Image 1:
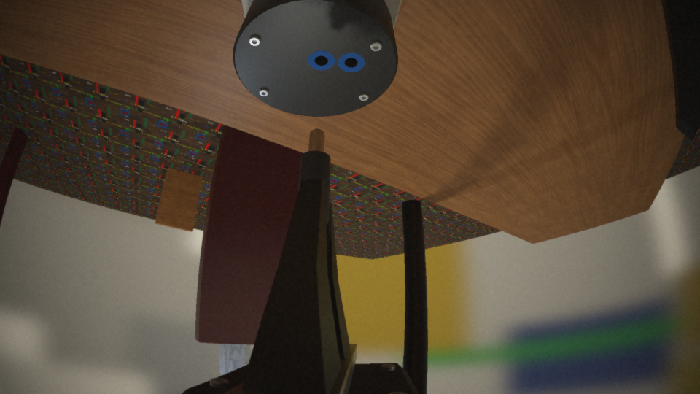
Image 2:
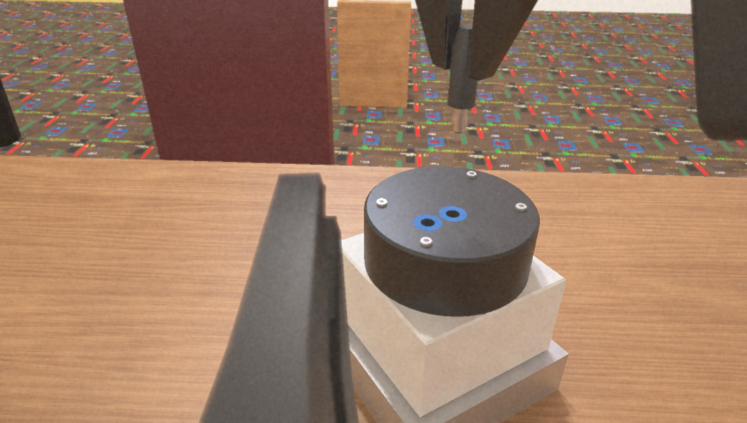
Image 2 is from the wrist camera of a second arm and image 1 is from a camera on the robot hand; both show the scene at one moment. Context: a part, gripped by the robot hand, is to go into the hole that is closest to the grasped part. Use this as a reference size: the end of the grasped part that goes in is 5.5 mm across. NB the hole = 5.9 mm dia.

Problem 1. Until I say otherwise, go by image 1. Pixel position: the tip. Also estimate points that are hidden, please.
(317, 131)
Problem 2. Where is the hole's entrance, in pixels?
(321, 60)
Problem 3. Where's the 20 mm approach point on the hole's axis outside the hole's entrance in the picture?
(318, 93)
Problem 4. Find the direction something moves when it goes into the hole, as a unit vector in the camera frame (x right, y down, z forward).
[0.00, -0.93, 0.37]
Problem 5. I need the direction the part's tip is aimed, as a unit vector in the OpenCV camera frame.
[0.00, -0.93, 0.36]
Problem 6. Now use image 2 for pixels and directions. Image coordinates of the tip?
(458, 131)
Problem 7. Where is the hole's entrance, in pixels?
(452, 213)
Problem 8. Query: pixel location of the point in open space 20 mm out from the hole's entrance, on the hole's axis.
(457, 172)
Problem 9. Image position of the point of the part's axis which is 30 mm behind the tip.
(466, 53)
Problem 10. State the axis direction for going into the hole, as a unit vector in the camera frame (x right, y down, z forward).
[-0.01, 0.84, 0.55]
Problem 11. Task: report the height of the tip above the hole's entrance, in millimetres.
37.7 mm
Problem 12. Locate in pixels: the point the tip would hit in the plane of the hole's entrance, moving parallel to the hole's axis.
(450, 213)
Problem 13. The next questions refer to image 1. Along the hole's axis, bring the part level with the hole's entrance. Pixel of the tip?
(322, 62)
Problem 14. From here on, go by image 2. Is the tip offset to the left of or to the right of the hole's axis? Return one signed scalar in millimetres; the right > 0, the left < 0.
-1.1
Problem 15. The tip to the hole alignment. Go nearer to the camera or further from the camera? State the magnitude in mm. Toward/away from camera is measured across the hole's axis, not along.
Nearer, 0.2 mm
